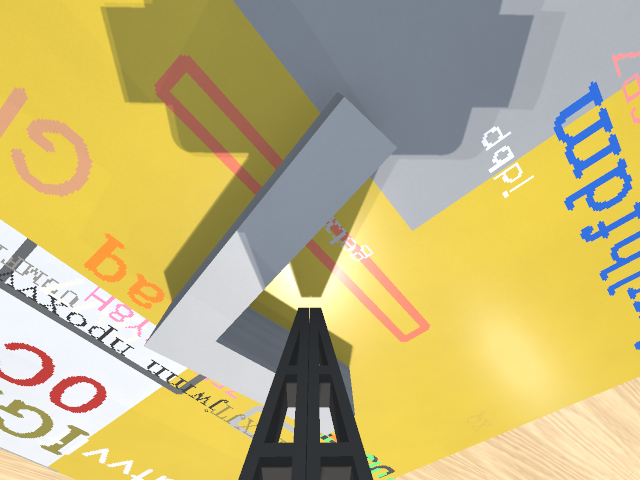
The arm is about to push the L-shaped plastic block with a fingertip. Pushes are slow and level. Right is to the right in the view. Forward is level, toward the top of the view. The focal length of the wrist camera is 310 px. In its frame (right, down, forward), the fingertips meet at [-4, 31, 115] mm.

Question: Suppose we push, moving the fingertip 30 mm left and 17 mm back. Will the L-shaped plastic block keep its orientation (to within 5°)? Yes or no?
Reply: No
